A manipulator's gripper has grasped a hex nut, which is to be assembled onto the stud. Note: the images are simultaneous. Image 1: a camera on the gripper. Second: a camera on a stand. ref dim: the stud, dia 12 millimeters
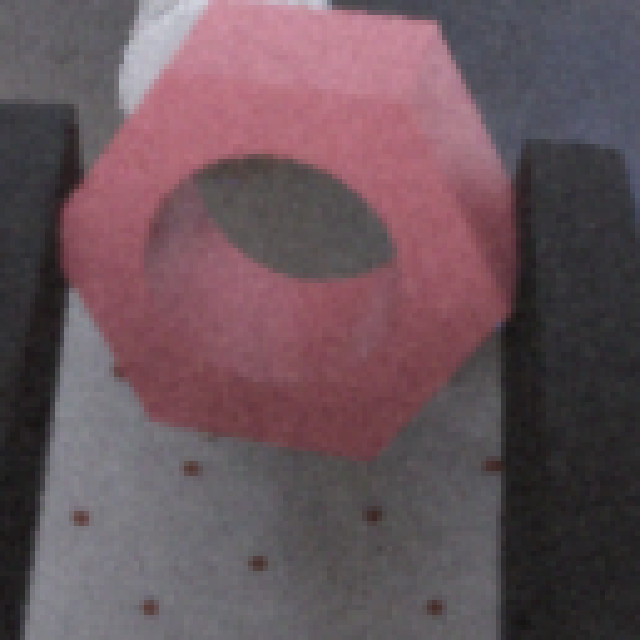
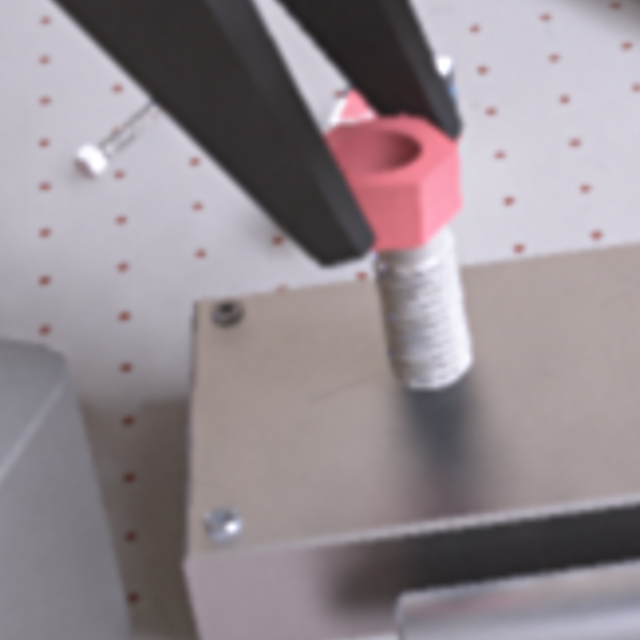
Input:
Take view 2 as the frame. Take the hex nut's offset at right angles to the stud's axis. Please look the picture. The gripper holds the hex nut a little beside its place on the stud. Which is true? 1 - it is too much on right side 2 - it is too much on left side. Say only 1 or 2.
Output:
2
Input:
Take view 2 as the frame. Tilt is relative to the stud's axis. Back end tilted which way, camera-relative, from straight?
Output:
Away from the camera.
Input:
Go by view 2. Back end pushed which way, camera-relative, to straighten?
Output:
Toward the camera.
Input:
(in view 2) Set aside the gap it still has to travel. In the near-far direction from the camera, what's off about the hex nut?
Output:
It's too near the camera.
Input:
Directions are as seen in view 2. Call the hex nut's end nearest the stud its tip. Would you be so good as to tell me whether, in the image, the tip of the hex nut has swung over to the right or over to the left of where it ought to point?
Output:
It has swung 5.3° over to the left.
